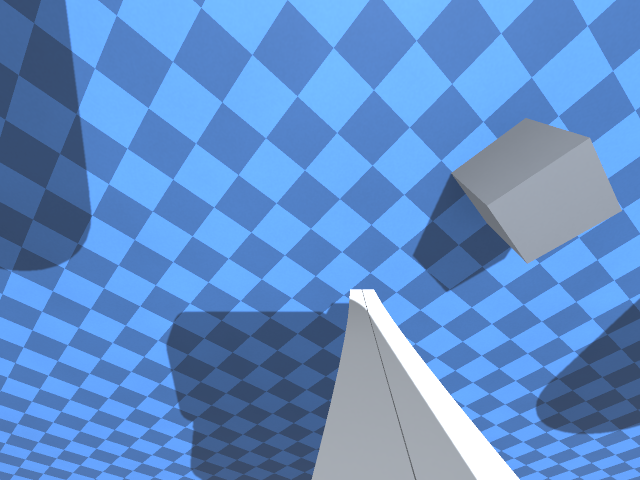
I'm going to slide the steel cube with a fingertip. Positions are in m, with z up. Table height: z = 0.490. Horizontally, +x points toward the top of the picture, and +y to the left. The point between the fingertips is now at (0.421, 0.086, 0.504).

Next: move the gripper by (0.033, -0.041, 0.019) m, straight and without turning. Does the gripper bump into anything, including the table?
No.

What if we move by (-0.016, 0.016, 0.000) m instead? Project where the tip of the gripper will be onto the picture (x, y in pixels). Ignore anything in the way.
(312, 337)

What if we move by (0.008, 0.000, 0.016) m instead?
(368, 325)

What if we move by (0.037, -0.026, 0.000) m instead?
(468, 202)

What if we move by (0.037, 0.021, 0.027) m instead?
(280, 262)
